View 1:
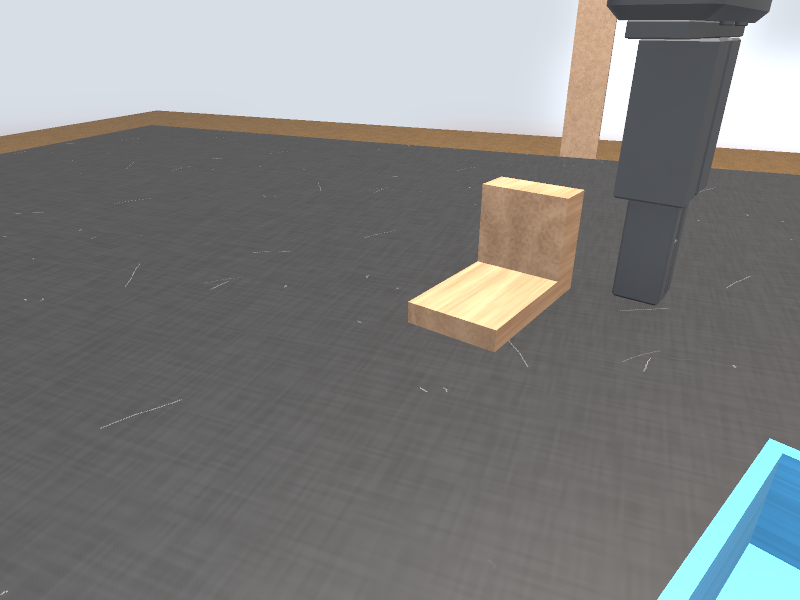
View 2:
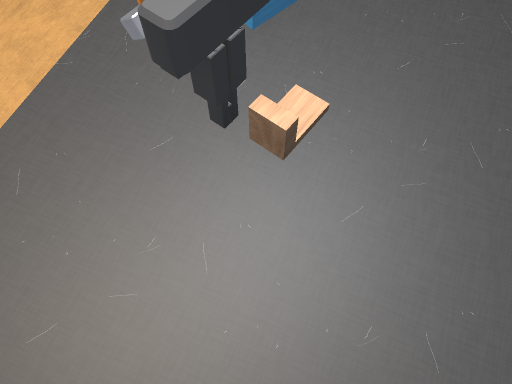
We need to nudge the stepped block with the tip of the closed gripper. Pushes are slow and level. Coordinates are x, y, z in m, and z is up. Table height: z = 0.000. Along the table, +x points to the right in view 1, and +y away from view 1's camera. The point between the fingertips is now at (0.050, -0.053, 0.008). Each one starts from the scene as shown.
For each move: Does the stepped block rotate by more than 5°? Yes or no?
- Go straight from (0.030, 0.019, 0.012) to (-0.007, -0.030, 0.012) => No
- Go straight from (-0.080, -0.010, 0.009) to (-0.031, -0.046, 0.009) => Yes
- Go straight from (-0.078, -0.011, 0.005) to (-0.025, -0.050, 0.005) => Yes
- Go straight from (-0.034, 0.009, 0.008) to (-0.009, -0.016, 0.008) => Yes
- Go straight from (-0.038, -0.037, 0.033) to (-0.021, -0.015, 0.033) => Yes
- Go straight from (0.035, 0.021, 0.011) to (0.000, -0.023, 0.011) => No
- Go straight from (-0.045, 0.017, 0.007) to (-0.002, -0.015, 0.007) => Yes
